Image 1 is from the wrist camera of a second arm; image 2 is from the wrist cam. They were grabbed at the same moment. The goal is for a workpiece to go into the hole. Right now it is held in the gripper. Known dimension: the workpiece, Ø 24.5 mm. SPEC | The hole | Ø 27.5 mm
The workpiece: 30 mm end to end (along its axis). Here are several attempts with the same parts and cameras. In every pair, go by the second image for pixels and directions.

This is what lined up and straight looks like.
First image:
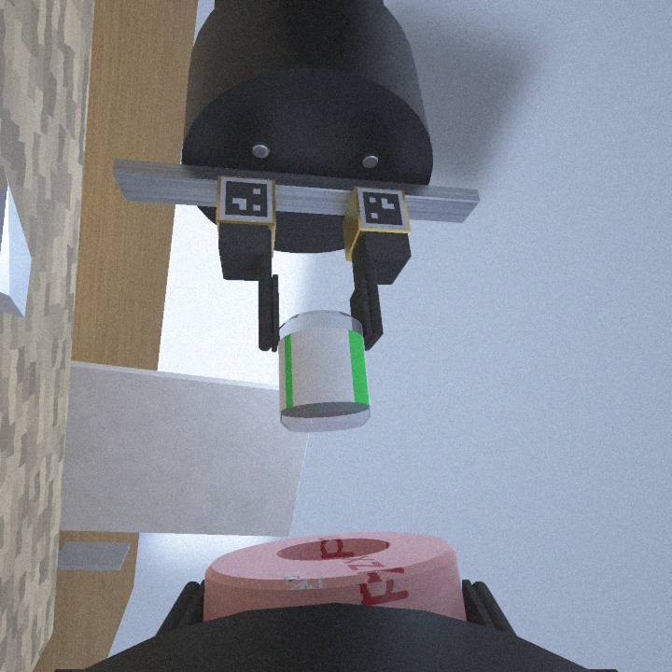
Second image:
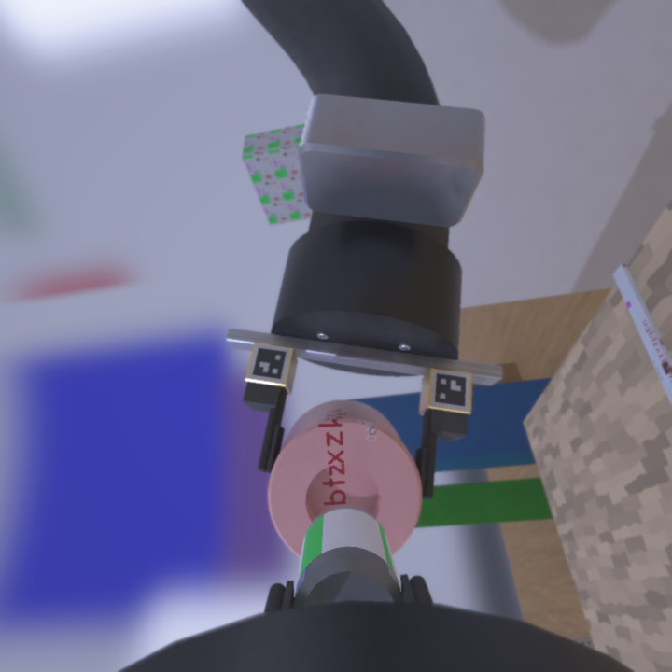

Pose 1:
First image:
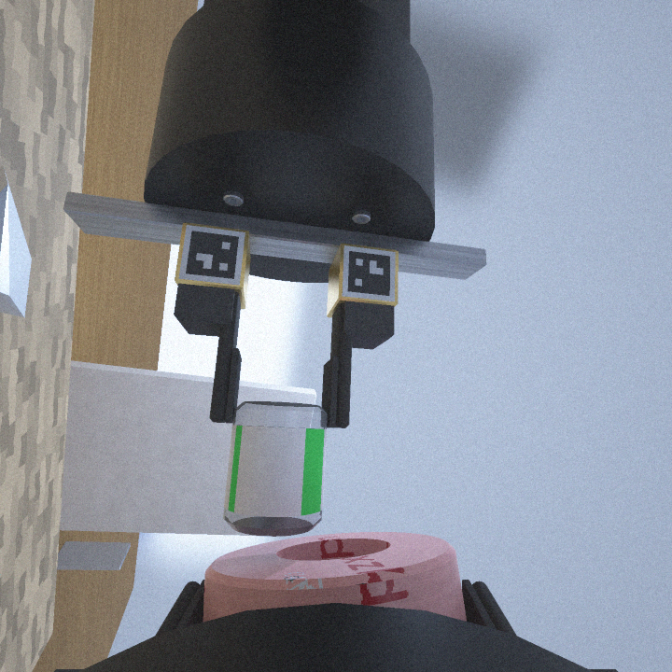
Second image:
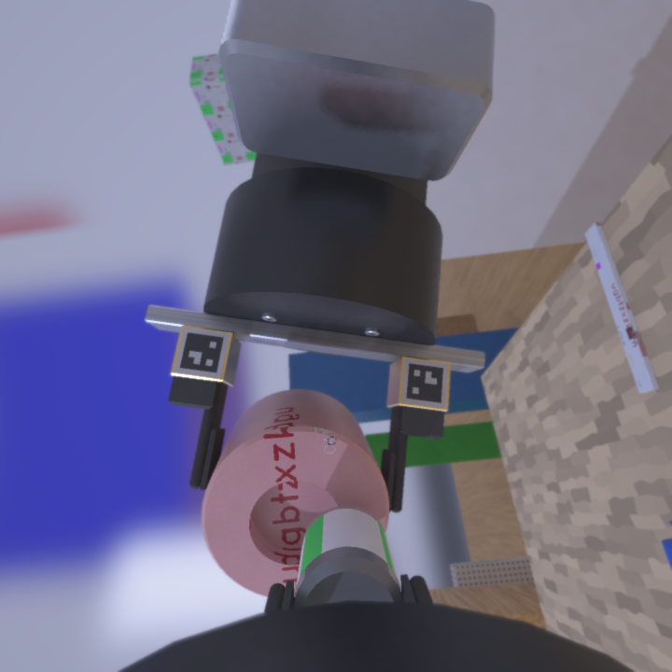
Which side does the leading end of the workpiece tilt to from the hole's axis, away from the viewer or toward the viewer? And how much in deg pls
away, 8 degrees

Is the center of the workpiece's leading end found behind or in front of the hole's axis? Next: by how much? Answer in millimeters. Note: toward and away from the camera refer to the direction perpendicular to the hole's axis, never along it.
behind, 4.6 mm

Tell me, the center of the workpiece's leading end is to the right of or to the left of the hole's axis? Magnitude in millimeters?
right, 14.1 mm

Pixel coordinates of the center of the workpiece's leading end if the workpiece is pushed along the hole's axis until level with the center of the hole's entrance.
(342, 530)

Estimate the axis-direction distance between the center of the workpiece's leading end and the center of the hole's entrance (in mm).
5.9 mm

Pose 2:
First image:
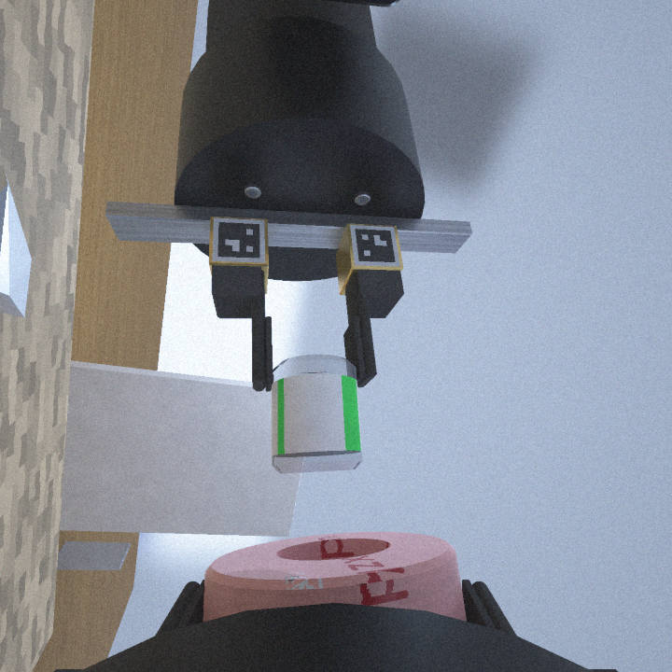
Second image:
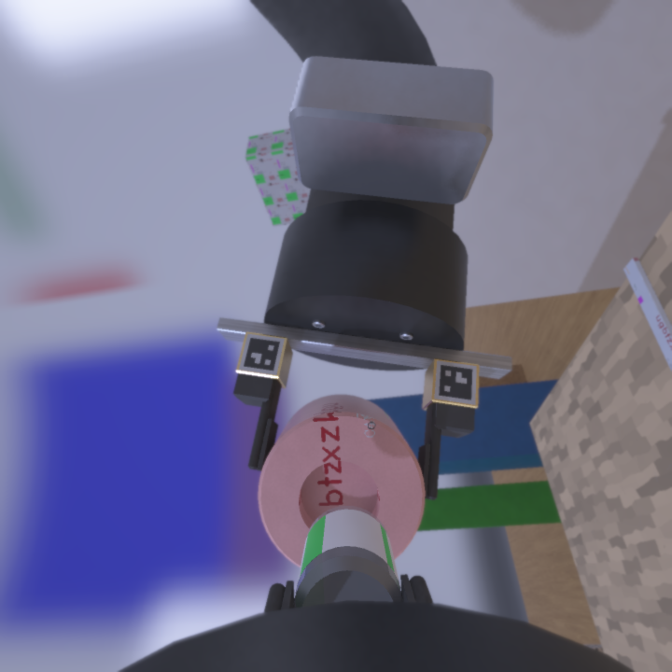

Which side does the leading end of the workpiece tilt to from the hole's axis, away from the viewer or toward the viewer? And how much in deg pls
away, 1 degree

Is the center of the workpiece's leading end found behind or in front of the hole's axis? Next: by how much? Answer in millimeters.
behind, 5.0 mm

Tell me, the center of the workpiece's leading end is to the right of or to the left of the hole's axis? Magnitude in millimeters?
right, 2.2 mm

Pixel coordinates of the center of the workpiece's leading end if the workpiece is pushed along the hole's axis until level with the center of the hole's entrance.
(346, 516)

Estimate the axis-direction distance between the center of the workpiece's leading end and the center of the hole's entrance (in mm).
17.8 mm

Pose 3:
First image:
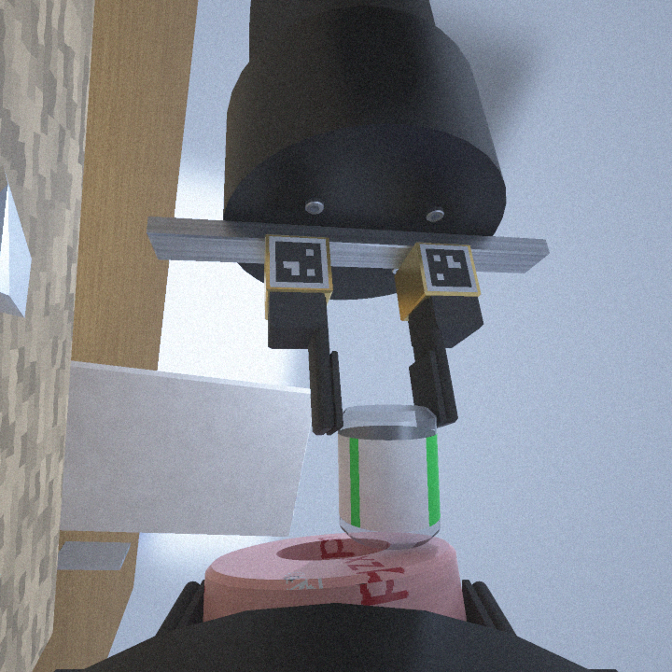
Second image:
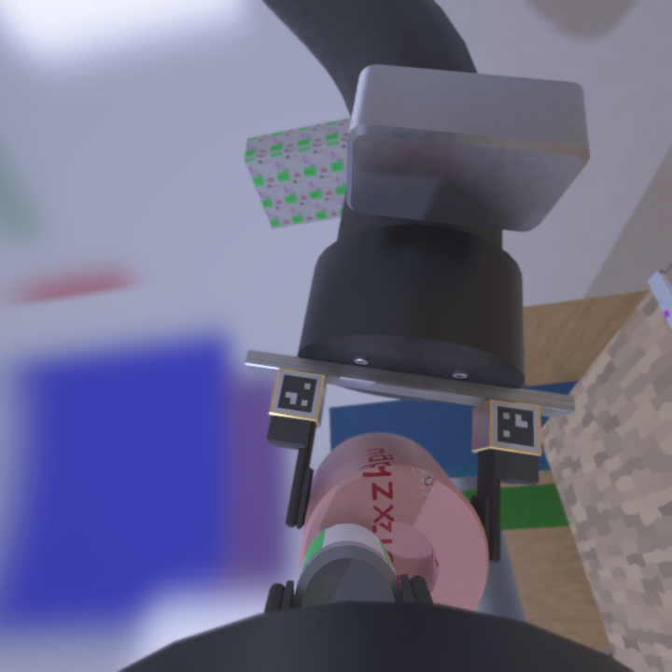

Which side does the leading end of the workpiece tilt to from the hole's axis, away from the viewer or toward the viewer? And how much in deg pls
away, 15 degrees

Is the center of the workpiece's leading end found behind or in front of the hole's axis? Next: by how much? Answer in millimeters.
in front, 4.1 mm

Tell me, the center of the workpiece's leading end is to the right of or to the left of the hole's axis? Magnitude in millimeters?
left, 13.2 mm

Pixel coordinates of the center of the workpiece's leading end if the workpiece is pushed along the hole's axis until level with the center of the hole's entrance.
(346, 561)

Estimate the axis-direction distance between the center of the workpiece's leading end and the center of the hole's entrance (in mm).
2.8 mm
